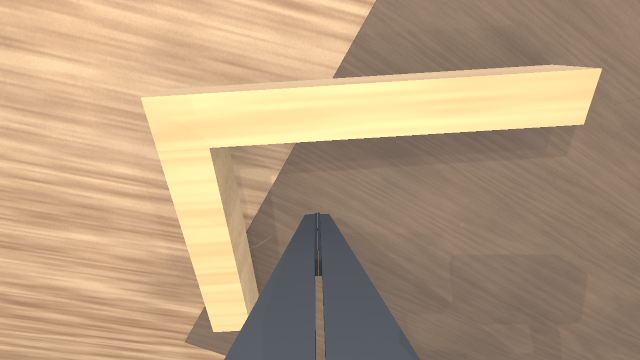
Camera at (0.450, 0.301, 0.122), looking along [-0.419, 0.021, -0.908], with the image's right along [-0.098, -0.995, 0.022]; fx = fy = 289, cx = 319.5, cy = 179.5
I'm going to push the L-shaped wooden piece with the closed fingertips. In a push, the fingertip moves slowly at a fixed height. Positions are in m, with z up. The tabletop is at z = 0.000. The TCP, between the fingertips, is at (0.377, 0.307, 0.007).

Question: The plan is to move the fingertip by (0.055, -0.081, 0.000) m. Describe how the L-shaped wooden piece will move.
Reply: It slides, and turns counterclockwise by about 10° (seen from above).

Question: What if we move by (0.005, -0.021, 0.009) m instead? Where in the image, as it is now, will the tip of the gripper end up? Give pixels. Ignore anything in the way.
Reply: (366, 218)

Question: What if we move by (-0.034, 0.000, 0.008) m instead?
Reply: (324, 287)

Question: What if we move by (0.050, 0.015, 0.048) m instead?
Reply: (237, 159)
